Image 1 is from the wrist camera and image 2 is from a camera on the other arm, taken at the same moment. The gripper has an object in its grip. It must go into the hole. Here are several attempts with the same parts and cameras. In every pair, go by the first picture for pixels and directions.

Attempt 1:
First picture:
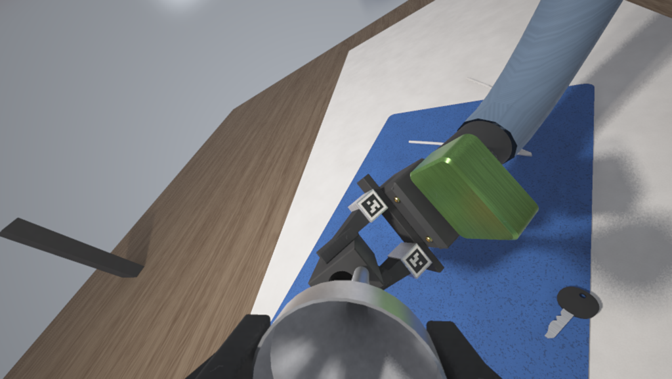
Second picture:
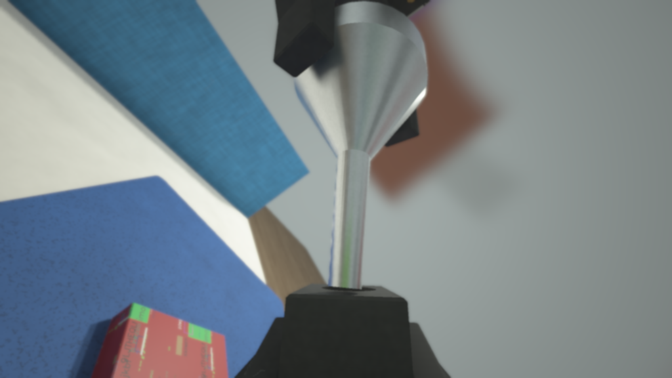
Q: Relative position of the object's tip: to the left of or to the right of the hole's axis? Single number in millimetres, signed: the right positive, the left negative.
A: 11.4
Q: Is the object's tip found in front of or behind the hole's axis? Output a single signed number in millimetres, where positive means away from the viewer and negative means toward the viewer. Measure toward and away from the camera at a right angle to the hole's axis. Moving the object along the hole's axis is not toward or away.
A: -7.9
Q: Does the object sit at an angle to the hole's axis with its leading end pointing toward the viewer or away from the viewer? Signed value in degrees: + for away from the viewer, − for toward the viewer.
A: 0
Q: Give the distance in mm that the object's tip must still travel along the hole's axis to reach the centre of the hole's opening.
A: 1.3 mm

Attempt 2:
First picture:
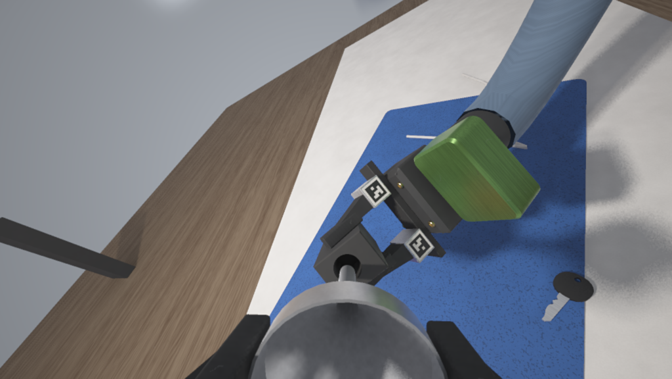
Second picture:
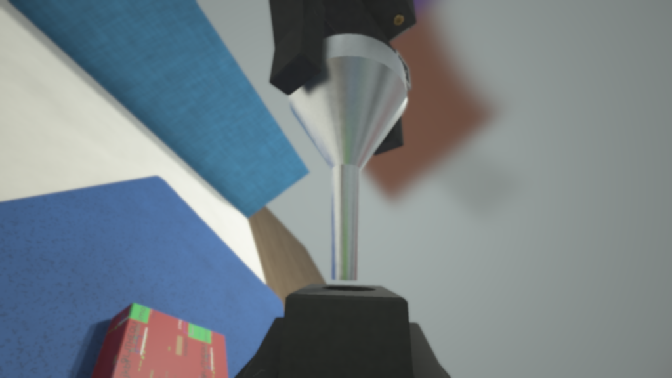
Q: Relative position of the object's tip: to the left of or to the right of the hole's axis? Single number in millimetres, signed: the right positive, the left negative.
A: 0.0
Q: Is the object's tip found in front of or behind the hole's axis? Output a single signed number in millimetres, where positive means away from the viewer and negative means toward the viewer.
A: 1.7
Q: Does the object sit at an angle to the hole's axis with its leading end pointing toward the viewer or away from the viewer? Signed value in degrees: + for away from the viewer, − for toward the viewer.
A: 0
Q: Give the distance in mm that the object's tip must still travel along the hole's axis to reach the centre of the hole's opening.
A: 2.5 mm

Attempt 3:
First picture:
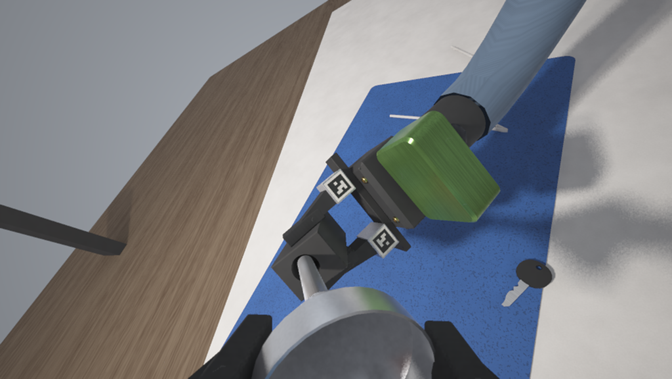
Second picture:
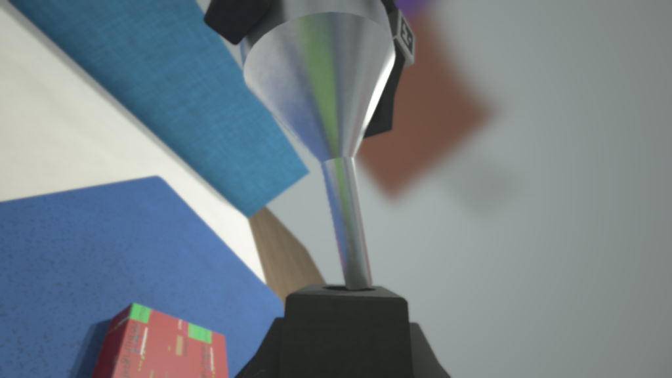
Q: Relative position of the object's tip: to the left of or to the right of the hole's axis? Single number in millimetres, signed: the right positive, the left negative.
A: -1.4
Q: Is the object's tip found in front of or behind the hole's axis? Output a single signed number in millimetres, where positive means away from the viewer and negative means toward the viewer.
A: -4.0
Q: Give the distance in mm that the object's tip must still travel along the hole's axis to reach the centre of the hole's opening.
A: 1.5 mm

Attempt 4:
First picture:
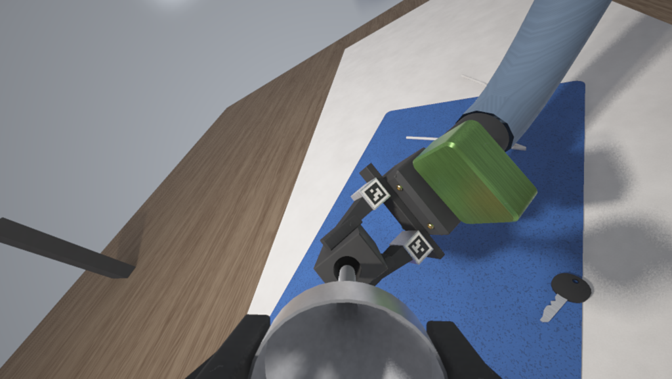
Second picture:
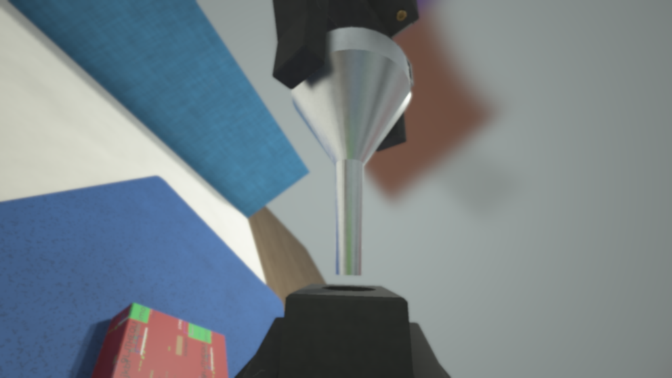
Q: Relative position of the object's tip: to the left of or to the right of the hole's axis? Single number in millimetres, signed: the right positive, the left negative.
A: 0.0
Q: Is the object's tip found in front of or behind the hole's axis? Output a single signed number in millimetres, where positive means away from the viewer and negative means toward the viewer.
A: 0.0
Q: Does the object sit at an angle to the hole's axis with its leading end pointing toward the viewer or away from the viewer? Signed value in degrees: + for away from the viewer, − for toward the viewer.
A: 0
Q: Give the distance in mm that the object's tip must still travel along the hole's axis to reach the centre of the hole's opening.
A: 4.0 mm
